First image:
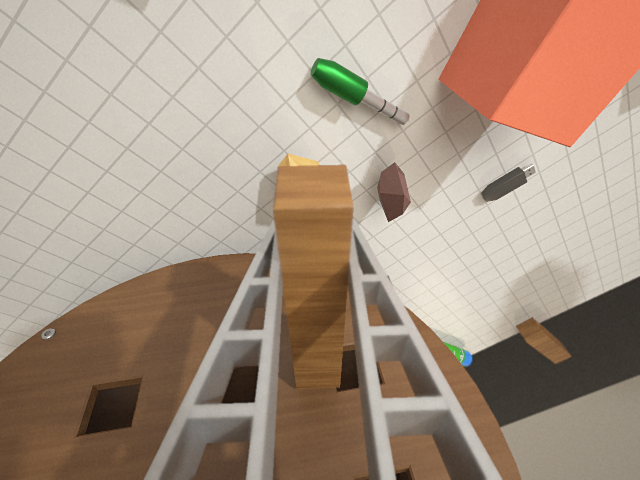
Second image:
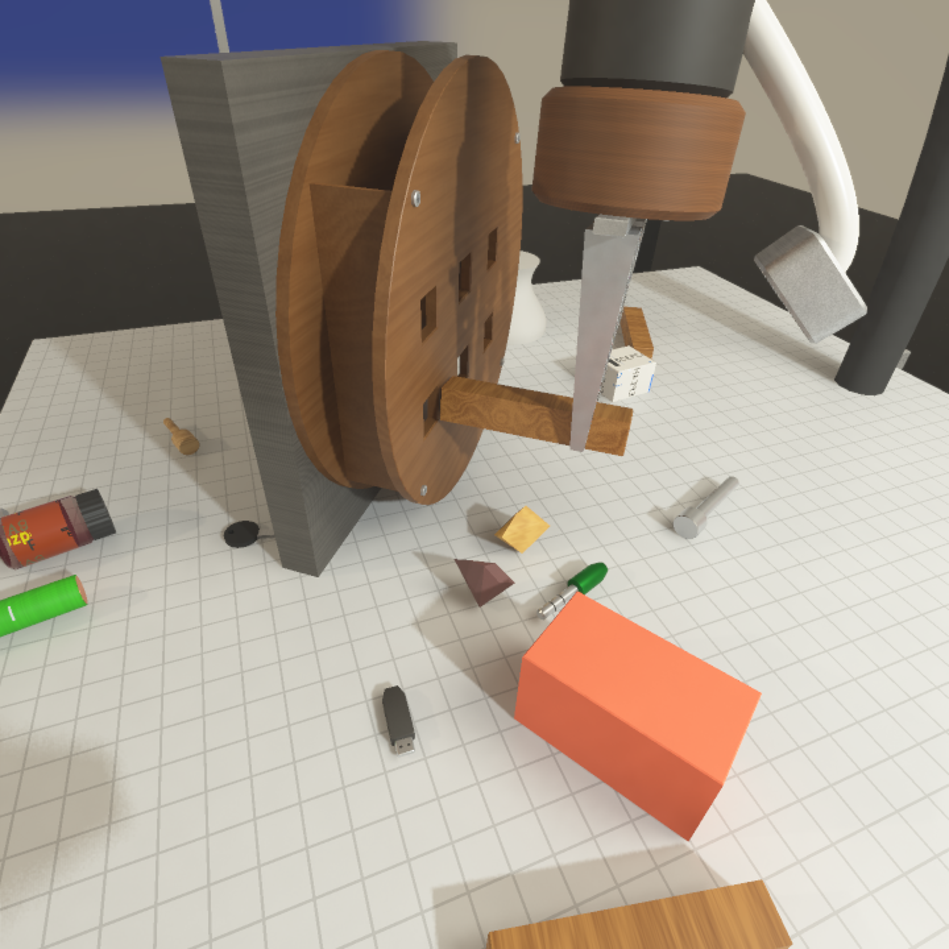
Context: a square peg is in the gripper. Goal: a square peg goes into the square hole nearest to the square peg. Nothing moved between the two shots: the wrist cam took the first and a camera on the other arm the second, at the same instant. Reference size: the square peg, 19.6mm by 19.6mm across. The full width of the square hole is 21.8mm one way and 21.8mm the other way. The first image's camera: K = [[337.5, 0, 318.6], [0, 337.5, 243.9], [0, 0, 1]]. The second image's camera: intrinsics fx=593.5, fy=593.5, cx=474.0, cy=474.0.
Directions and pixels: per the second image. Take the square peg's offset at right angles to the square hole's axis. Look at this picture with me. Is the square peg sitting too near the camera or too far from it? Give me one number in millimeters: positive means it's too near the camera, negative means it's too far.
-15 mm

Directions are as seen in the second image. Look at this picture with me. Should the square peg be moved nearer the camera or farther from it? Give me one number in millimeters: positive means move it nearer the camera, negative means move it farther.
+15 mm

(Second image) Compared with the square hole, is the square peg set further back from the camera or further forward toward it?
Further back

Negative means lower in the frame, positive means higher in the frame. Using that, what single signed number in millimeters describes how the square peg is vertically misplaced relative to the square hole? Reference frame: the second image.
+10 mm

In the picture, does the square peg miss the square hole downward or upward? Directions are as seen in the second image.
It misses upward in the picture.
